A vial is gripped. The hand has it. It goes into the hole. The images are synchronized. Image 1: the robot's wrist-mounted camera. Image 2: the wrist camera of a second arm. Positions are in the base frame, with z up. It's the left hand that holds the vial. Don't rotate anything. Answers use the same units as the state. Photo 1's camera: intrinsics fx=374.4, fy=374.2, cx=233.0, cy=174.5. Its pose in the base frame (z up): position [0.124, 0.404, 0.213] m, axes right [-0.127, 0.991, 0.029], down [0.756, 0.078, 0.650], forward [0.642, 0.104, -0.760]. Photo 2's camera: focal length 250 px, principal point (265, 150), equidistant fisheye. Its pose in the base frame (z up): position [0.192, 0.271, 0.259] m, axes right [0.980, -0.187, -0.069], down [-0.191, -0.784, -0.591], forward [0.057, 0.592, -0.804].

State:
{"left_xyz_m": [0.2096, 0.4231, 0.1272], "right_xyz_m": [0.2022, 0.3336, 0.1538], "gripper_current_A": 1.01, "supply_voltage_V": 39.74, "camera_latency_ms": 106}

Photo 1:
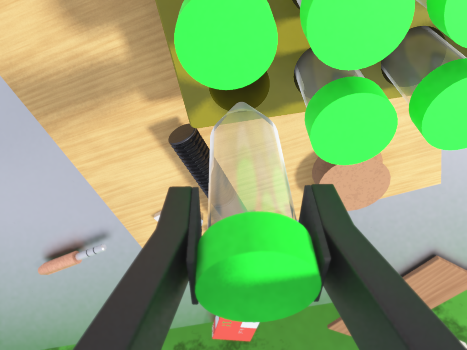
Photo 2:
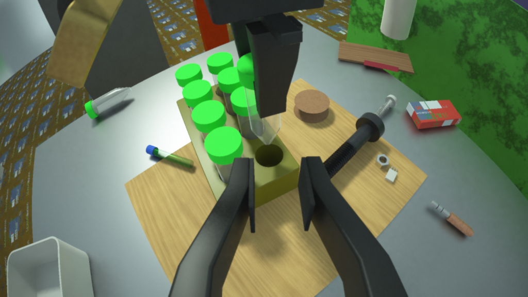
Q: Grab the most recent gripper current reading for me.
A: 1.01 A

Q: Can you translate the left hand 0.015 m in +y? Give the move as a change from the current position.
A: [0.0000, 0.0150, 0.0000]
